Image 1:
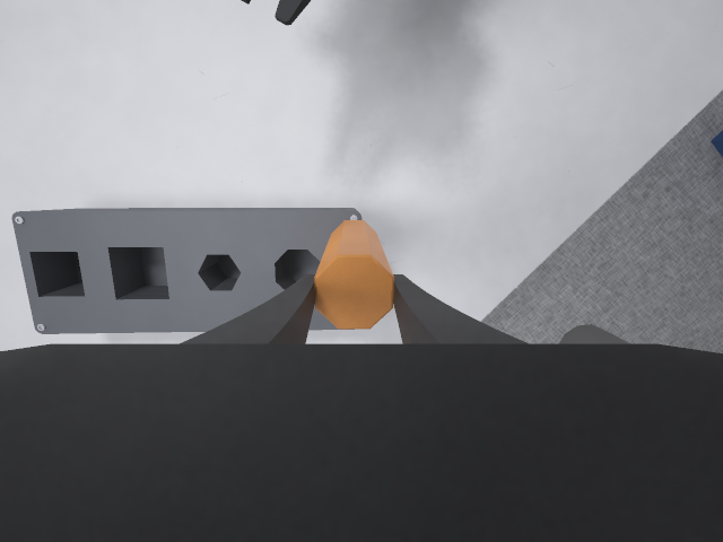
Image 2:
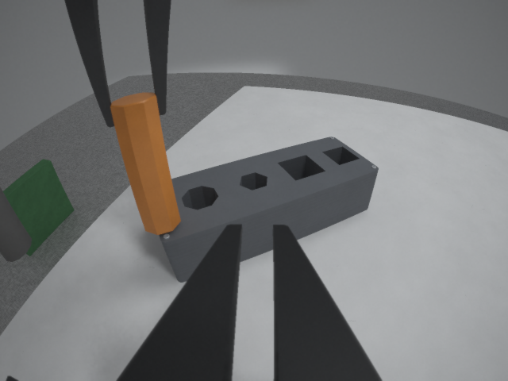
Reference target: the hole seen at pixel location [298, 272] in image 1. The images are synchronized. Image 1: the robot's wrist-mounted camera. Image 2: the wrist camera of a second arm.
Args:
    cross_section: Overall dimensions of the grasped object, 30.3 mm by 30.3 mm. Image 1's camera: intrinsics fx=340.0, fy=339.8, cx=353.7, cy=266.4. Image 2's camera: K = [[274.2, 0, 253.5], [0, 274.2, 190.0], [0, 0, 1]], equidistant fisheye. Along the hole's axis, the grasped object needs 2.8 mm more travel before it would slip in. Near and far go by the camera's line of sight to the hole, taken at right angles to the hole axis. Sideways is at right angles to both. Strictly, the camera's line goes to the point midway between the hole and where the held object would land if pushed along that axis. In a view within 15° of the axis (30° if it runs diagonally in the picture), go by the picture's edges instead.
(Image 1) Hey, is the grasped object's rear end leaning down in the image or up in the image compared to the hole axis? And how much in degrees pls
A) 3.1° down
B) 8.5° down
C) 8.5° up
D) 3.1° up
A
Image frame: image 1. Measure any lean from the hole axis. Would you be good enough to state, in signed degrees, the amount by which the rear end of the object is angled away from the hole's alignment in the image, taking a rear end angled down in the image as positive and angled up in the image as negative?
+3.1°
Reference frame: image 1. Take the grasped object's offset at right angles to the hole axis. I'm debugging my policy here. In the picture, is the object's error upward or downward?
Upward
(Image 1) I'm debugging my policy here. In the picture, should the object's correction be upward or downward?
Downward
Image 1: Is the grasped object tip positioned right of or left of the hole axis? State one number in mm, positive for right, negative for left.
+39
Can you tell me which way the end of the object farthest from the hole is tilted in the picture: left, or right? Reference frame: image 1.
Left
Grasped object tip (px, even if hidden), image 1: (354, 242)
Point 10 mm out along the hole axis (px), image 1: (296, 275)
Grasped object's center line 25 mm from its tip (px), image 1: (354, 250)
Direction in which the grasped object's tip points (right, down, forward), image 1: [0.00, -0.26, 0.97]
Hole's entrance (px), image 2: (199, 197)
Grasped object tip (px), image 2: (162, 222)
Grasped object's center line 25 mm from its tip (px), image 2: (155, 197)
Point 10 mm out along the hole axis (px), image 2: (197, 188)
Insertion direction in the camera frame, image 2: [0.04, 0.79, 0.61]
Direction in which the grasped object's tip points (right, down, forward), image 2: [0.03, 0.83, 0.56]
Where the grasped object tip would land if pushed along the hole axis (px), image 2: (163, 224)
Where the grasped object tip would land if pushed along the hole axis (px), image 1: (354, 241)
